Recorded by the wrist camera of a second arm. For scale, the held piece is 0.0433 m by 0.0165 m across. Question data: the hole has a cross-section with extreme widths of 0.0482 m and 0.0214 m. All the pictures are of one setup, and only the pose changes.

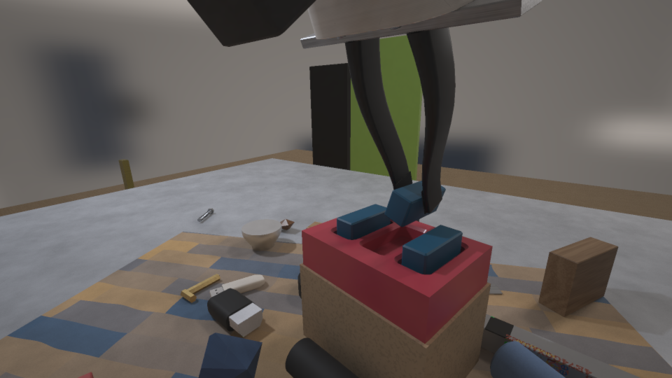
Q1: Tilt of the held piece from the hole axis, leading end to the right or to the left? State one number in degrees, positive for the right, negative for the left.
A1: -15

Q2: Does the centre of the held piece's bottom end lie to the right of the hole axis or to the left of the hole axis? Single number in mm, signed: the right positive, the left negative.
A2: 9.9

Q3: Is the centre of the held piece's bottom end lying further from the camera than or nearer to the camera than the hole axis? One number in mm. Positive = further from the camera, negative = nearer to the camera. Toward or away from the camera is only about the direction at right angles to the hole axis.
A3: 14.6

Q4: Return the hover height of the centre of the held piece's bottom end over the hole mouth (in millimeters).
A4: 13.1 mm

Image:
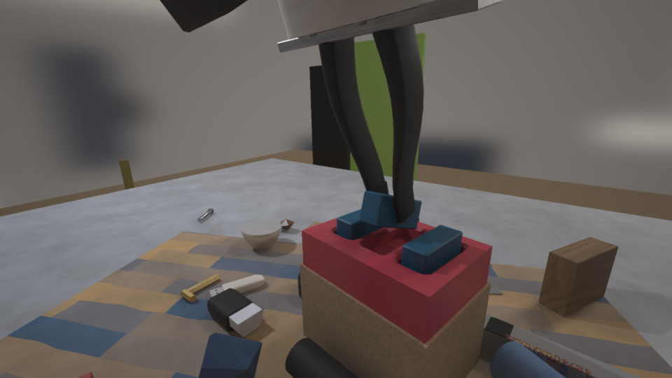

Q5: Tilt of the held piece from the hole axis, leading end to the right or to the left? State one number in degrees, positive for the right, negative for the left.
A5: -8

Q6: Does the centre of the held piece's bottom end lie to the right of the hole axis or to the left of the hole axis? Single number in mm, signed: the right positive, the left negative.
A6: -4.7

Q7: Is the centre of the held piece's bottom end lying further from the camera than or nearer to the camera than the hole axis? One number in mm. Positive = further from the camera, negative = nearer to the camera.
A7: -3.1

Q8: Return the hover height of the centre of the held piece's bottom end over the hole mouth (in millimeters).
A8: 9.8 mm

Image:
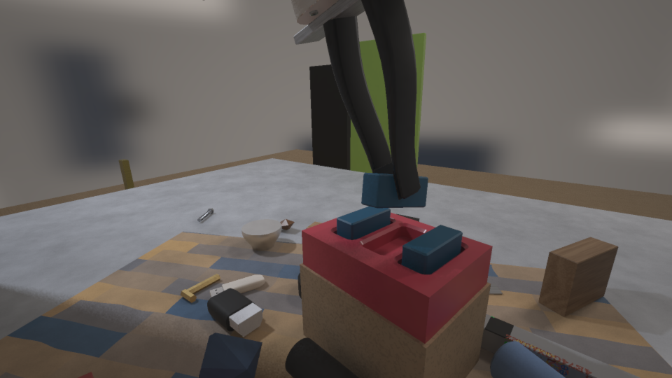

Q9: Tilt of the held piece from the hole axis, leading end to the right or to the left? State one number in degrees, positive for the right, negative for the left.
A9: -2

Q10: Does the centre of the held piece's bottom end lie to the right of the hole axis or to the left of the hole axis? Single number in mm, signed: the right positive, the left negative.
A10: -1.7

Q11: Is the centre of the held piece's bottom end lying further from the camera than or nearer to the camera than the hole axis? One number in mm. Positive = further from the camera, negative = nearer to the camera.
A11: -3.7

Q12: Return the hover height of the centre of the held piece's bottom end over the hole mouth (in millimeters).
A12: 24.3 mm
